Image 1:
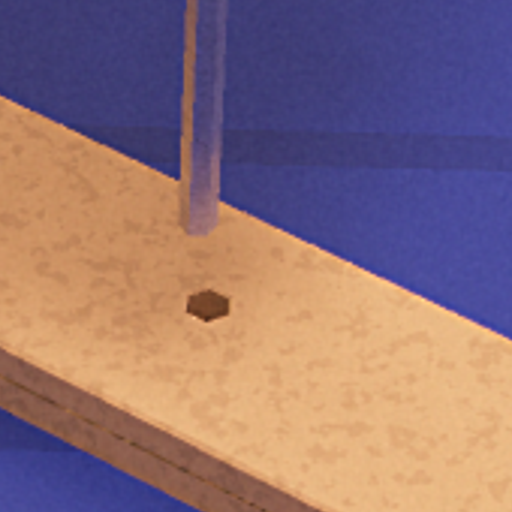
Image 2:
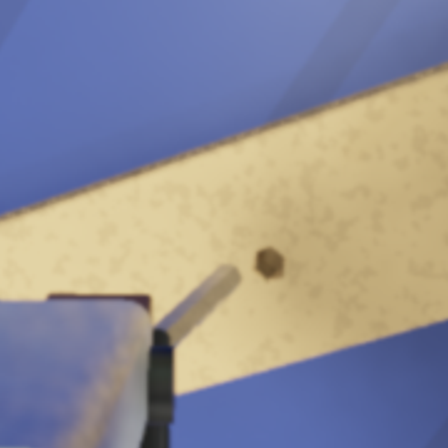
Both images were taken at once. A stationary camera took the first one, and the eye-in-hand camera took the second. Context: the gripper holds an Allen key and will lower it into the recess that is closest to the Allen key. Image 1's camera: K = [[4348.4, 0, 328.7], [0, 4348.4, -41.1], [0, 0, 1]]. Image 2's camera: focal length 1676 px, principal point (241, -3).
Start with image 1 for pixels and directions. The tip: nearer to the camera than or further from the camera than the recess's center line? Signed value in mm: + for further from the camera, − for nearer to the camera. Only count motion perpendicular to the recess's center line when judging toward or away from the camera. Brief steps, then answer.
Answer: Image 1: tip at (197, 226), recess at (208, 303)
Image 2: tip at (229, 276), recess at (269, 264)
Let g be the gap along the axis, d the offset away from image 1's camera, and s the offset to the right in image 1
s ≈ -1.1 mm
In image 1 it looks 6.3 mm out along the axis: 0.73 g + 0.68 d = 6.3
In image 2 it looks -2.0 mm across the axis (down is positive): 0.99 d + 0.14 s = -2.0
Solving: g = 10.4 mm, d = -1.9 mm
Answer: -1.9
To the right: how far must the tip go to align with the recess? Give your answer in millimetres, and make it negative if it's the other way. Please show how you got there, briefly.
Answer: Tip at (197, 226), recess at (208, 303)
Gap along the axis ≈ 10.4 mm
Pushed straight in, it lands at (194, 318)
Its miss has a component of 13.0 px to the left
Scale that way ≈ 11.94 px/mm
Offset = 13.0 / 11.94 = 1.1 mm
Answer: 1.1
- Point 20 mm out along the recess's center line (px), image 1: (215, 123)
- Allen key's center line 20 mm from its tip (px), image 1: (205, 38)
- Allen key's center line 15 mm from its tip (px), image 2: (177, 325)
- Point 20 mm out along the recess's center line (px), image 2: (206, 325)
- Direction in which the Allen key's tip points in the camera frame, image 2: [0.33, -0.17, 0.93]
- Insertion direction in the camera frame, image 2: [0.33, -0.17, 0.93]
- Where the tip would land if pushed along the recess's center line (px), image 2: (261, 246)
